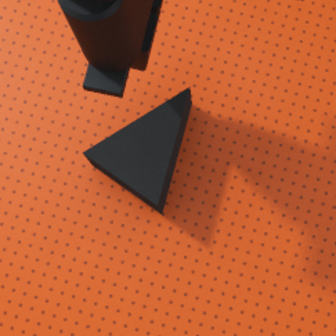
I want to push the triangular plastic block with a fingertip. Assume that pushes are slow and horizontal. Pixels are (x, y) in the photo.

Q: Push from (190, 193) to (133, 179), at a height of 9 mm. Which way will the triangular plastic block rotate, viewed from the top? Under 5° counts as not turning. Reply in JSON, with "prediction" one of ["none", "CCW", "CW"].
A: {"prediction": "CW"}
